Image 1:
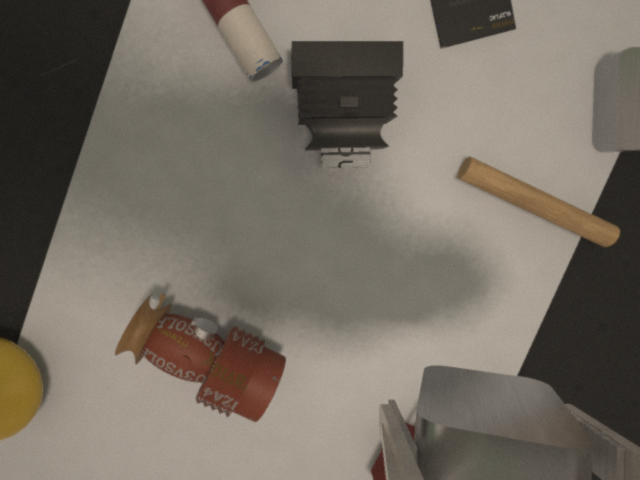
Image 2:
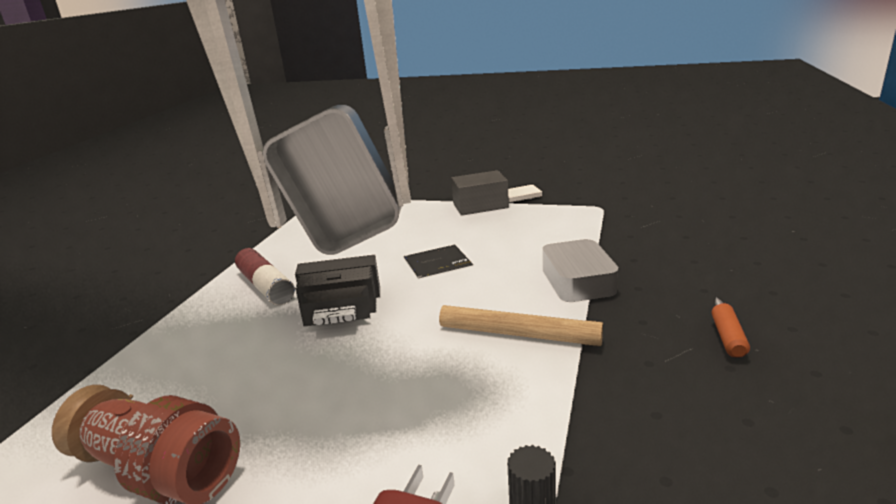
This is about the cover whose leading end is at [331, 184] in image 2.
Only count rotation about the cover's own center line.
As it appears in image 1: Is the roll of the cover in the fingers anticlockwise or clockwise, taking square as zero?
Clockwise
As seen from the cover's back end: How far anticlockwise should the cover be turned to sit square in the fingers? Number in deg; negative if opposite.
17
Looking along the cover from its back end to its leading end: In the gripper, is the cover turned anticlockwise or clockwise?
Clockwise
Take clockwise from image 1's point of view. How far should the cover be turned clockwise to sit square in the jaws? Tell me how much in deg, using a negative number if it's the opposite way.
-17
